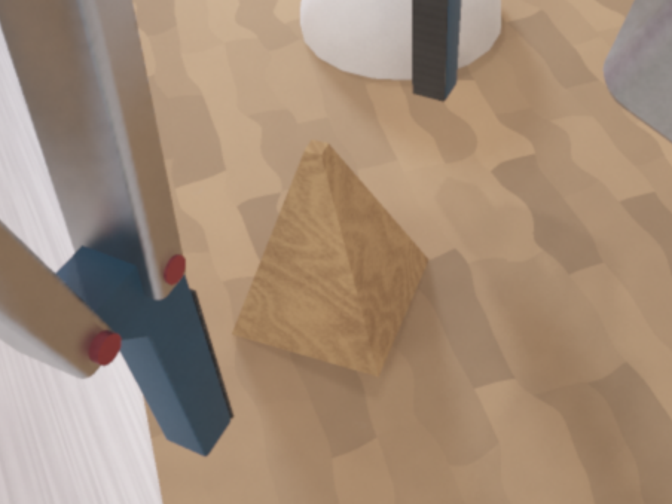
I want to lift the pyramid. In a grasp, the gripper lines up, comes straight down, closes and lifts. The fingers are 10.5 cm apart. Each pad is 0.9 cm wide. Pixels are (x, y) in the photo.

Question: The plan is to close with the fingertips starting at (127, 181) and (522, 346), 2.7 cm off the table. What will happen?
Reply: It's held firmly, and lifts cleanly.
